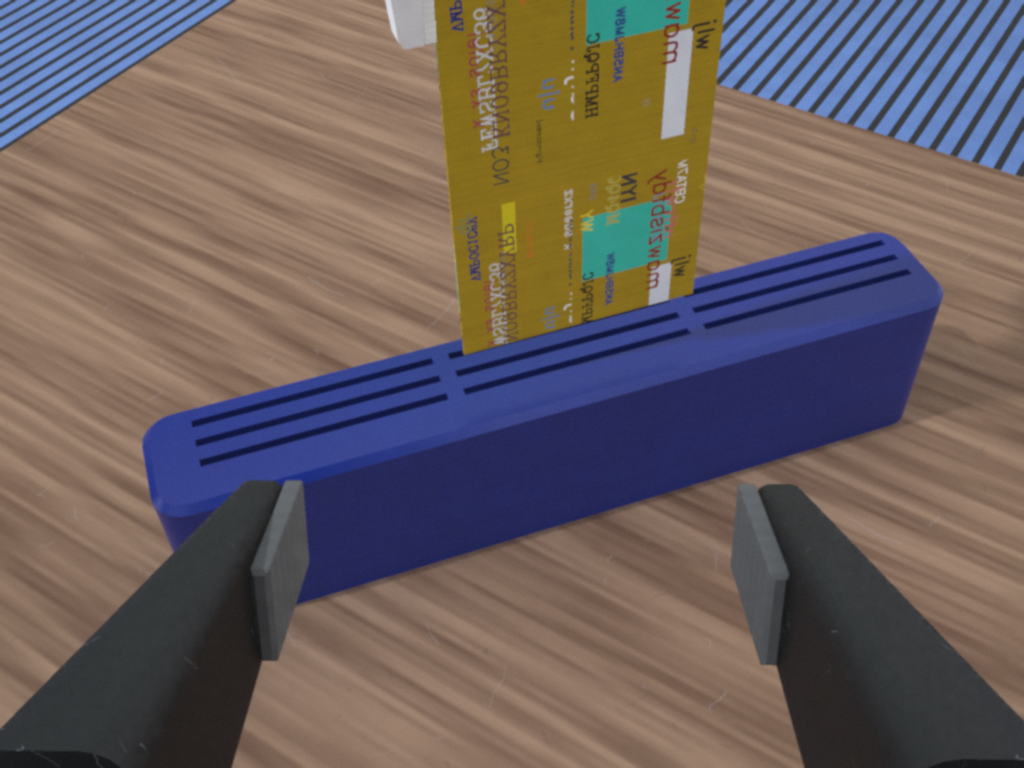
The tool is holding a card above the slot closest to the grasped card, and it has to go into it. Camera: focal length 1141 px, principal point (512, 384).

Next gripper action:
It's lined up and straight, so guide it straight in.
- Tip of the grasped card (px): (580, 322)
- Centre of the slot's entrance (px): (579, 360)
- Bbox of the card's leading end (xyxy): [469, 293, 687, 353]
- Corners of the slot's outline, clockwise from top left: (464, 388), (685, 328), (689, 334), (467, 394)
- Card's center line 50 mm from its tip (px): (583, 131)
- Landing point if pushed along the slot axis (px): (579, 360)
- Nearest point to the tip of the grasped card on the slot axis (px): (580, 322)
